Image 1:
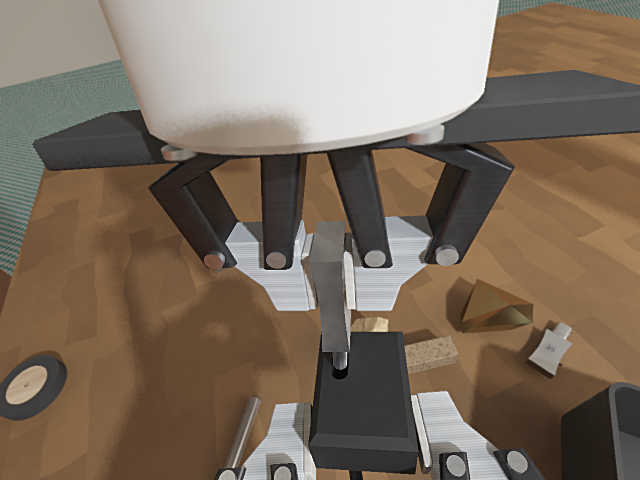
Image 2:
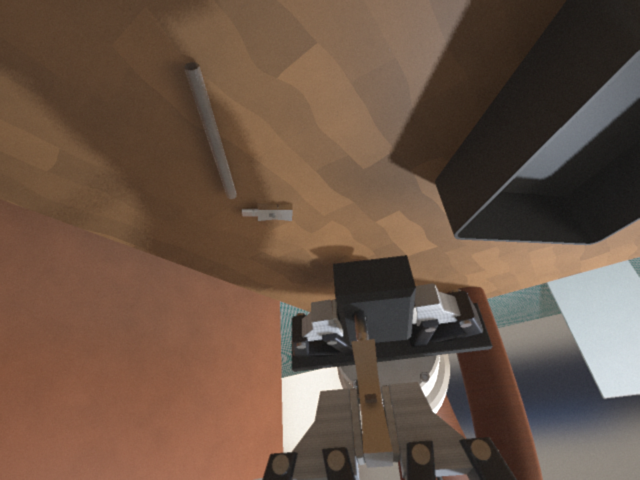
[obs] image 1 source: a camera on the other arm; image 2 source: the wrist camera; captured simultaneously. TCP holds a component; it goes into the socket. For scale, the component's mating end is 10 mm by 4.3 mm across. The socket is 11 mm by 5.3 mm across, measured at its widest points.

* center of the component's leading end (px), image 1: [340, 356]
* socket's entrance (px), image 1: [340, 363]
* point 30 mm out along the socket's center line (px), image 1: [331, 296]
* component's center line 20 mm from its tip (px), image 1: [336, 313]
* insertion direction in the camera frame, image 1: [0.11, 0.81, 0.58]
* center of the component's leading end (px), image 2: [359, 317]
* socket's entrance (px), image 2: [359, 319]
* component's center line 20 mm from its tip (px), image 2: [366, 369]
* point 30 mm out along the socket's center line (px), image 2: [369, 403]
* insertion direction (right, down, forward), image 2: [-0.03, -0.73, 0.68]
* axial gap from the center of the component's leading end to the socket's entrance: 0.3 mm
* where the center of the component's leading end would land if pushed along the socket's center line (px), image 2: [359, 316]
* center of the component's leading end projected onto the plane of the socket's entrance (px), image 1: [340, 357]
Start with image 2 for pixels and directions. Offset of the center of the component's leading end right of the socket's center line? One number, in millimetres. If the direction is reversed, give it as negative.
0.1
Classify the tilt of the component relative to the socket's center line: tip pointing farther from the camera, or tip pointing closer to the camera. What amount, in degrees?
2 deg farther
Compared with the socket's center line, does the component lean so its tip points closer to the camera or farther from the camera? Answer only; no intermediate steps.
farther
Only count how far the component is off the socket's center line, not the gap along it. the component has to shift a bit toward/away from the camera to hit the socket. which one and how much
away, 2.3 mm
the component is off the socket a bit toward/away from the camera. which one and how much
toward, 2.3 mm
